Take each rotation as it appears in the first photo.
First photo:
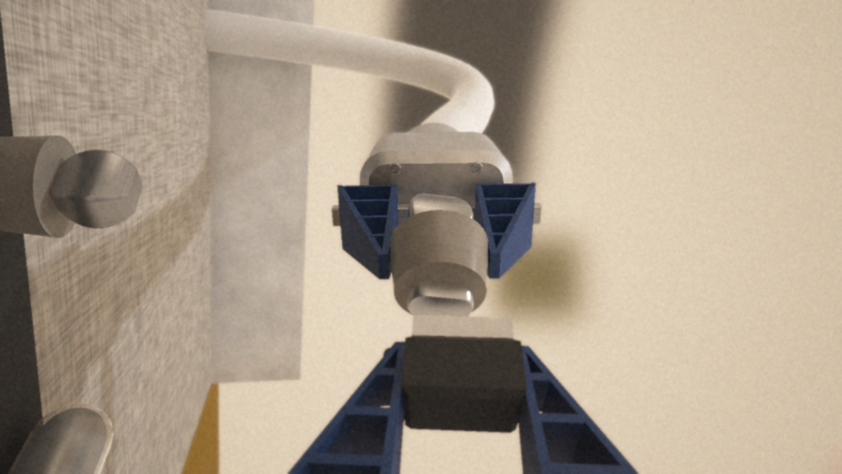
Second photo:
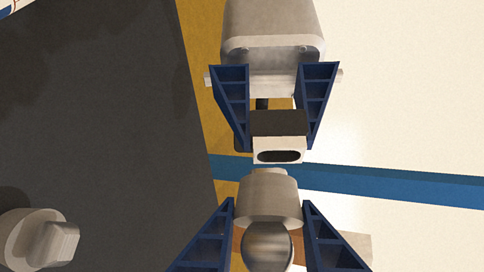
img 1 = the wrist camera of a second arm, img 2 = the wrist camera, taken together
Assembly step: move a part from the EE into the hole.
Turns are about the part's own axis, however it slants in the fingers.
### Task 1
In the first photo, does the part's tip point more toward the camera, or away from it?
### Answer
Toward
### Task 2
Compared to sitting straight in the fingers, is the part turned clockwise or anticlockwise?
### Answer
Clockwise
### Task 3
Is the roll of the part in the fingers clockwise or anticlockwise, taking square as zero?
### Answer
Clockwise
